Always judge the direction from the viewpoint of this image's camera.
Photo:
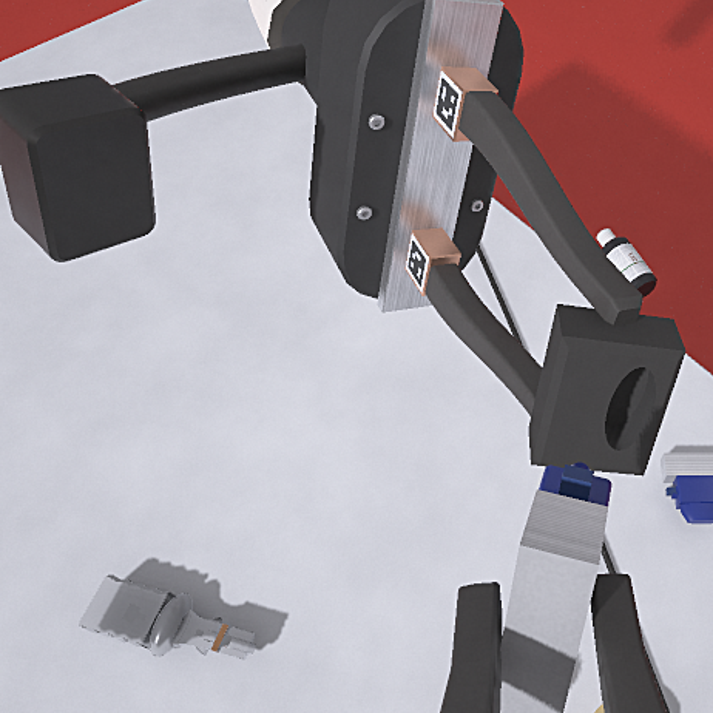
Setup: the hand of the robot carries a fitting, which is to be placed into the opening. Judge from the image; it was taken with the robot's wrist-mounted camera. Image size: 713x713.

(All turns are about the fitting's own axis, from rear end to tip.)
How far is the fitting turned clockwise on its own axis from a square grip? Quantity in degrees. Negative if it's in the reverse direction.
13
